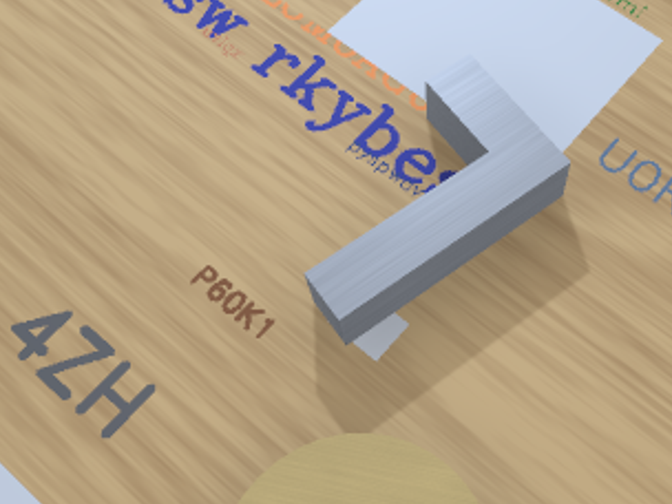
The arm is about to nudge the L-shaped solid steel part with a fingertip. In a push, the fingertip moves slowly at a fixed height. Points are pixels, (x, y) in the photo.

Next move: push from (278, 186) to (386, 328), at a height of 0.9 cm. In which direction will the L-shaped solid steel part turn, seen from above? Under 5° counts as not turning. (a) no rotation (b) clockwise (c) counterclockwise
c
